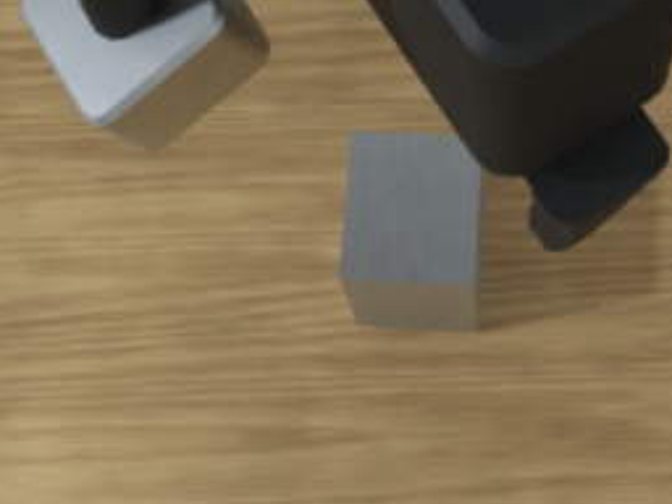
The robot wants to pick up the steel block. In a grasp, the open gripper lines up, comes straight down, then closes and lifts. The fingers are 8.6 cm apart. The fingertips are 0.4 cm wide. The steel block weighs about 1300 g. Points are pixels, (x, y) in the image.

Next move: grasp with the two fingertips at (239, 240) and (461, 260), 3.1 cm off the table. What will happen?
A finger hits the steel block on the way in.
